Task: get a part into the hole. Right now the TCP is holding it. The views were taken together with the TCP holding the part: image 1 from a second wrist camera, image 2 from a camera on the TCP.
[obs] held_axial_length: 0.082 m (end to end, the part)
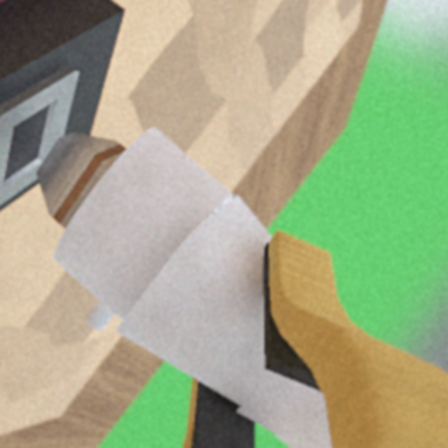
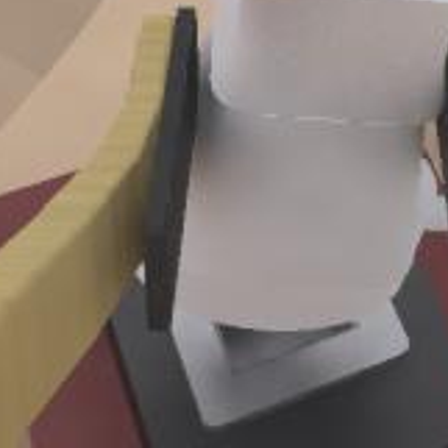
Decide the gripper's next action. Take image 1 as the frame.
Tilt the part's tail end 4° up in the image and 5° toward the camera, pivoting on its leading end. Twist it 22° counterclockwise, as seen from its tail end. Shift the part 1.9 mm down in the image and 4.1 mm away from the camera. Then slide it straight in.
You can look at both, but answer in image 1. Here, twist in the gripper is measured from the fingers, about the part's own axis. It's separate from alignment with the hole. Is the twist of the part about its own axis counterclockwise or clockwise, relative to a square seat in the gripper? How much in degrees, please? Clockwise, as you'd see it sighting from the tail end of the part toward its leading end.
0°
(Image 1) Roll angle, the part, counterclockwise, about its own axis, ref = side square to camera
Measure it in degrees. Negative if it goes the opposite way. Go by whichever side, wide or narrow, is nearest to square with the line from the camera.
31
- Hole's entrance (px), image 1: [29, 144]
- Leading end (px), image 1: [54, 152]
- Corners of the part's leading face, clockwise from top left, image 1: [58, 137], [73, 132], [51, 166], [35, 172]
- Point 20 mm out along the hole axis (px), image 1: [102, 200]
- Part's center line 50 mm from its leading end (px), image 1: [240, 315]
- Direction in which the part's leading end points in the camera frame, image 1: [-0.76, -0.64, 0.10]
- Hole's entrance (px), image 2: [280, 310]
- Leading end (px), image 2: [255, 306]
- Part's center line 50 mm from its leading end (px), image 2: [311, 100]
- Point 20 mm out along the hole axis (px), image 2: [287, 245]
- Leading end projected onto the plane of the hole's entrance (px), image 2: [253, 328]
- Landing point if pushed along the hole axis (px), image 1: [28, 132]
